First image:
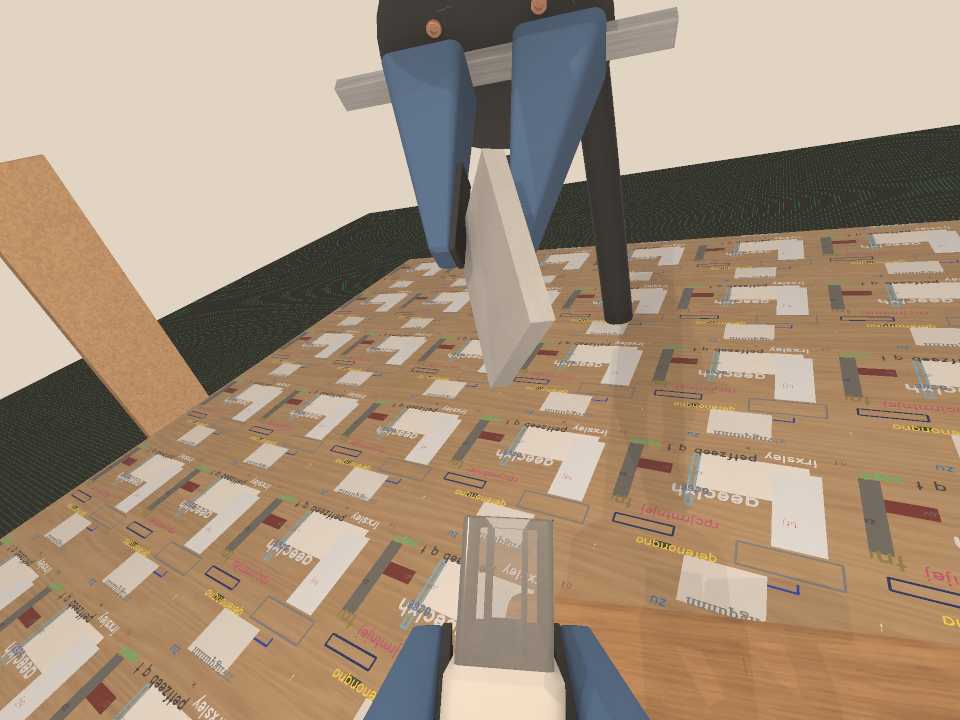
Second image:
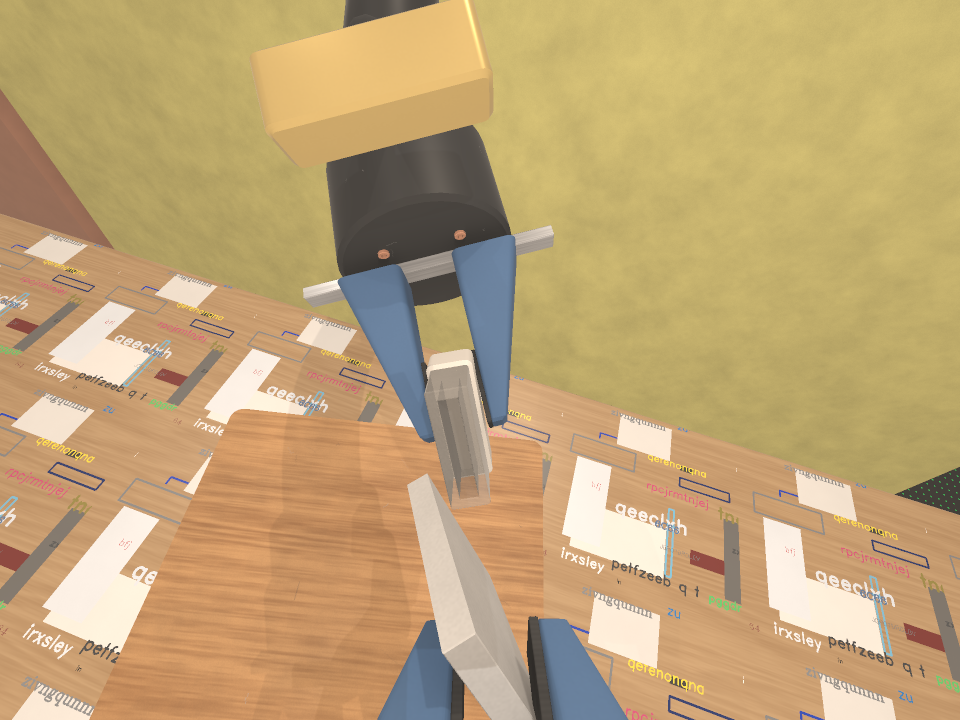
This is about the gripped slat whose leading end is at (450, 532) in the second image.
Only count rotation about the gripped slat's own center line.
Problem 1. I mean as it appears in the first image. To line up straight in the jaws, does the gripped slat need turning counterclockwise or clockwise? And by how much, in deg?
Counterclockwise, 26 degrees
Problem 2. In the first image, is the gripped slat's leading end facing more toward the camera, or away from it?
Toward
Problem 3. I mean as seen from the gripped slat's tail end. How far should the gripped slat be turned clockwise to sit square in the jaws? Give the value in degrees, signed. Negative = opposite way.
26
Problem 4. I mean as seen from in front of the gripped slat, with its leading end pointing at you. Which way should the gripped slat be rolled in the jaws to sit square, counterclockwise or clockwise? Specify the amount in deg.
Counterclockwise, 26 degrees
